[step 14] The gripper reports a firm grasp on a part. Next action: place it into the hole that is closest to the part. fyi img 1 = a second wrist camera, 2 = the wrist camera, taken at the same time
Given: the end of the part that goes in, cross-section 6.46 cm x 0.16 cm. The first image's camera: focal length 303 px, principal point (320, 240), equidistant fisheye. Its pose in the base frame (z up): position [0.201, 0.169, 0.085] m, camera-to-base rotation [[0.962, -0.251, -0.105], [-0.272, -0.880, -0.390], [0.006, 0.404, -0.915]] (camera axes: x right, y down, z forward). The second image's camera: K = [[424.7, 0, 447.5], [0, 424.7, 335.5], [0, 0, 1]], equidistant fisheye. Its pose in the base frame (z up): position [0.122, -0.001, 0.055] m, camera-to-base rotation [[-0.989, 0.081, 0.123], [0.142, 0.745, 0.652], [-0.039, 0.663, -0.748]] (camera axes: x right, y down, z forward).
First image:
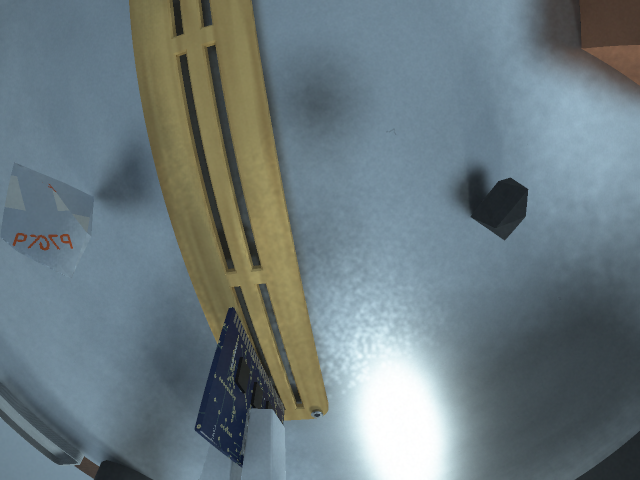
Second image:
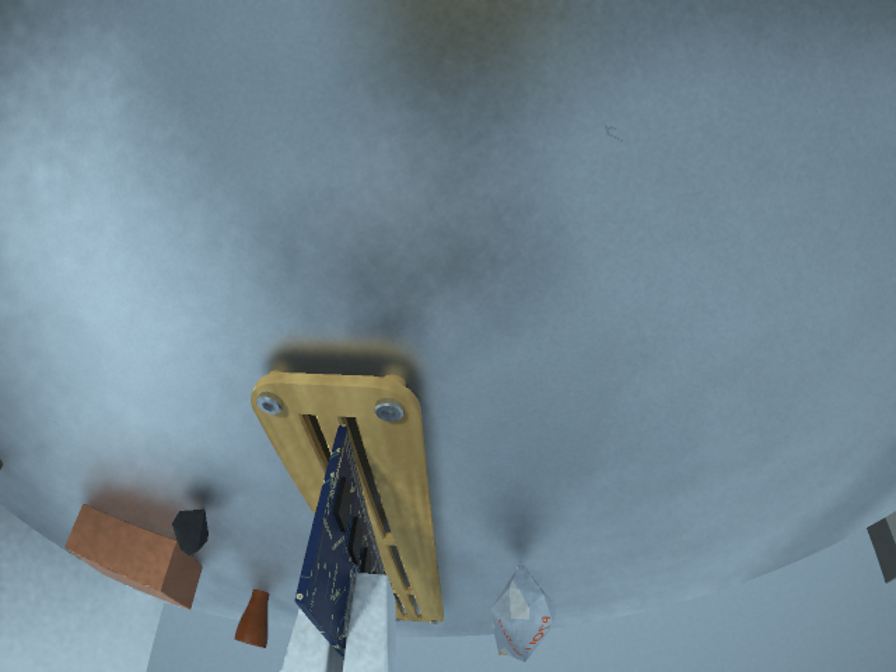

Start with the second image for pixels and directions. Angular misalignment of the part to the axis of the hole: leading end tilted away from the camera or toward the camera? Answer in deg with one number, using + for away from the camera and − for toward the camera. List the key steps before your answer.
Leading end at (365, 513)
10 mm back along its center line: (360, 546)
If it were straight, that would be at (360, 548)
The difference has a component of 2.0 px toward the camera
At about 1.27 px/mm, that's 2.0 / 1.27 = 1.6 mm
Its rear end leans asin(1.6 / 10) = 9° that way, so its leading end points away from the camera
So: 9

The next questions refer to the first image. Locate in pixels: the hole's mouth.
(261, 360)

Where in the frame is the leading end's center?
(261, 368)

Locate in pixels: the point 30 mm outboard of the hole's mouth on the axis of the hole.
(248, 427)

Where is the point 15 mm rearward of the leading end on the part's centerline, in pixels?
(256, 404)

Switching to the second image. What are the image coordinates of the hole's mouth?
(372, 495)

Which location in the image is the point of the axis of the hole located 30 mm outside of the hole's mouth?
(356, 606)

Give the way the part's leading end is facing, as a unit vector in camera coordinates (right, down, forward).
[0.01, -0.54, 0.84]

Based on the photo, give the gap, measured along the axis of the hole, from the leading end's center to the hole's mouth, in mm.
5.1 mm

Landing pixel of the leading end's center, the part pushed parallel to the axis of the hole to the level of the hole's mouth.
(368, 496)

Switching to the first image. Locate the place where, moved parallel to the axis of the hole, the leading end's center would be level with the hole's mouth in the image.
(263, 358)

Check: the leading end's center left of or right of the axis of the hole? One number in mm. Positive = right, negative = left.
0.8

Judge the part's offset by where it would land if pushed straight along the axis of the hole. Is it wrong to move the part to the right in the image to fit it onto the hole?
Yes
